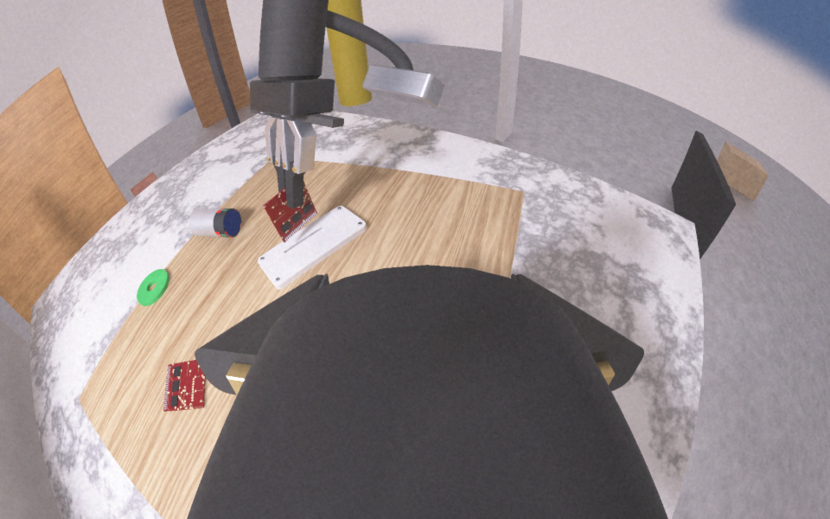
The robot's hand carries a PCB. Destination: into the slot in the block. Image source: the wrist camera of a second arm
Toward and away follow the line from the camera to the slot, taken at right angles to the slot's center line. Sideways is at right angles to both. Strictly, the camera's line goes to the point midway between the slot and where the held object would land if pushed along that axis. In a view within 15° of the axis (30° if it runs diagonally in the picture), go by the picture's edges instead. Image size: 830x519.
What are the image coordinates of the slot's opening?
(303, 239)

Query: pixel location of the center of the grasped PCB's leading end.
(300, 227)

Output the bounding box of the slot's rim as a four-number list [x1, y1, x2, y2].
[283, 226, 323, 253]

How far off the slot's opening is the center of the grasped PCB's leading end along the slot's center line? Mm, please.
13 mm

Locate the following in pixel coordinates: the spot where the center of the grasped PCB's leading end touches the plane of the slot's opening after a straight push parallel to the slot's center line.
(304, 237)

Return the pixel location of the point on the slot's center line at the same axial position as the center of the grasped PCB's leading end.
(299, 229)

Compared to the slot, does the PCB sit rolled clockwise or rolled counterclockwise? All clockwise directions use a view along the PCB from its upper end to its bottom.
Counterclockwise

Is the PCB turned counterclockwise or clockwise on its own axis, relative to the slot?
Counterclockwise

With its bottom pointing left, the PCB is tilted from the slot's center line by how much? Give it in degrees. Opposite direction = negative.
-3.7

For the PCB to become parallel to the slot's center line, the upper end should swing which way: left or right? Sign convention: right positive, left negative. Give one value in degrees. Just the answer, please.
3.7
